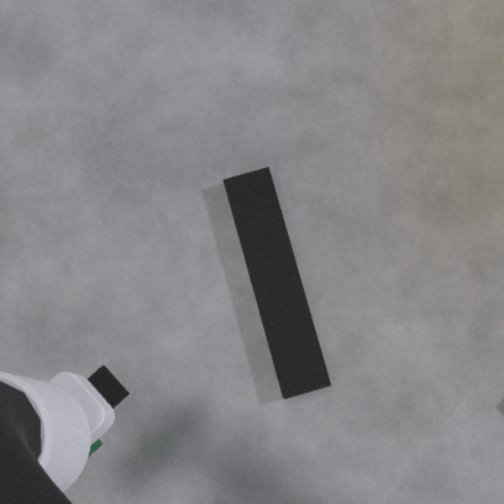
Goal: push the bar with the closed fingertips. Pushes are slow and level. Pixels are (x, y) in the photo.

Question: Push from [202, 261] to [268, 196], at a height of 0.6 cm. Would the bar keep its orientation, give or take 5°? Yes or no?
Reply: No
